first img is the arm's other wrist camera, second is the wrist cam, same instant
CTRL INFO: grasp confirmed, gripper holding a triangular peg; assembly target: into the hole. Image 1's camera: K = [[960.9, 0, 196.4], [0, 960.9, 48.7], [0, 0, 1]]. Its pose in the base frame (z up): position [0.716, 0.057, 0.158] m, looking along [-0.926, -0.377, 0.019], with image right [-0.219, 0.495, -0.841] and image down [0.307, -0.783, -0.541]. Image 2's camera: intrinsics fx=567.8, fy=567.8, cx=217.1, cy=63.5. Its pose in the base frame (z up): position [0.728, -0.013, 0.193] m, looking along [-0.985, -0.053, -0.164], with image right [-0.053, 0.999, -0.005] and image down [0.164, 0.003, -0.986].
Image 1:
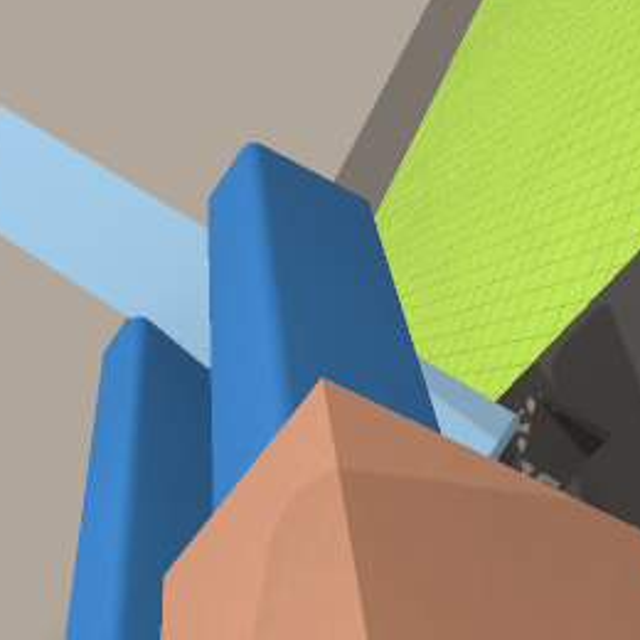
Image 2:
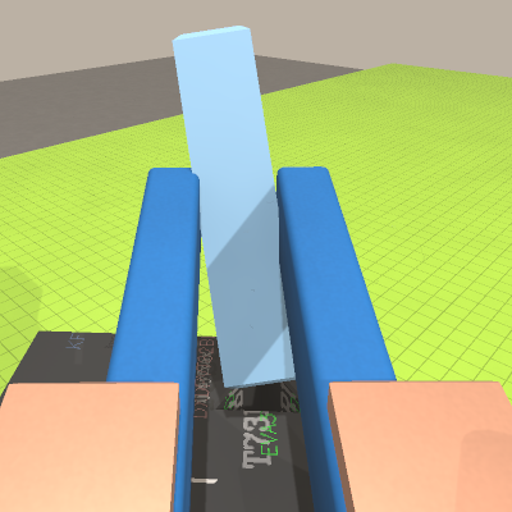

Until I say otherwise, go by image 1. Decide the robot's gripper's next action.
Tilt the triangular peg's rear end 15° toward the camera, pivoting on its tip. Turn it 3° clockwise, as seen from its rear end. Move the triangular peg 3 mm up in the image and 5 mm away from the camera. Then guide it straight in.

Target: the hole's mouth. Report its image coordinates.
[542, 456]

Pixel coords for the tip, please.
[493, 452]

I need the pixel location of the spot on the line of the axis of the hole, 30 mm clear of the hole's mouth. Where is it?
[347, 330]

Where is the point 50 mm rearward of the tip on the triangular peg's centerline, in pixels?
[157, 245]

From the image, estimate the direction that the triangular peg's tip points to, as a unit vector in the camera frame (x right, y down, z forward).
[0.85, 0.46, -0.26]

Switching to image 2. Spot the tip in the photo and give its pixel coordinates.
[263, 375]

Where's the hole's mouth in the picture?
[262, 389]

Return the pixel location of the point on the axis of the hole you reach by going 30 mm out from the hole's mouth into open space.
[263, 271]

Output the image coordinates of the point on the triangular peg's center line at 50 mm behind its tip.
[229, 154]

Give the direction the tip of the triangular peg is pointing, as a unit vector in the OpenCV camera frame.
[0.15, 0.99, -0.05]

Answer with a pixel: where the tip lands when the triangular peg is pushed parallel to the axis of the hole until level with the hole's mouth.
[263, 407]

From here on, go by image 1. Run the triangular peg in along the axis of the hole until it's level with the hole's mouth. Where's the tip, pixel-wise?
[549, 488]

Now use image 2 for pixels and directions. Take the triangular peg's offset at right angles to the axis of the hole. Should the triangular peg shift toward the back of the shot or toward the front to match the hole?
Toward the back

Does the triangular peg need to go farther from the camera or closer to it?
Farther from the camera, by 6 mm.
